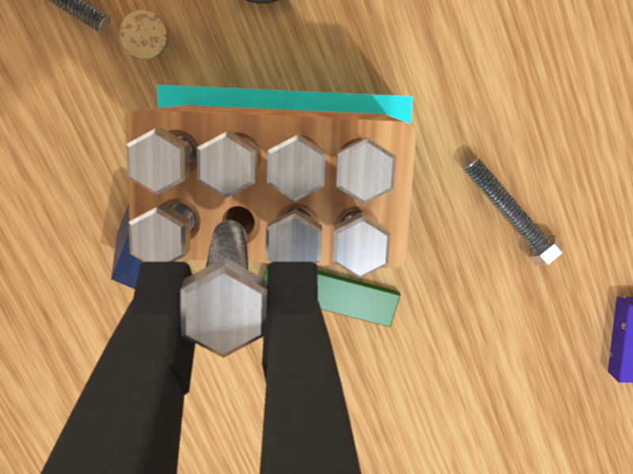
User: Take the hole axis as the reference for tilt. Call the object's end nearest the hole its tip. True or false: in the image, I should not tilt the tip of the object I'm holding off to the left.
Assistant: True

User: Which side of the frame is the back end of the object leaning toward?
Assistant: Right
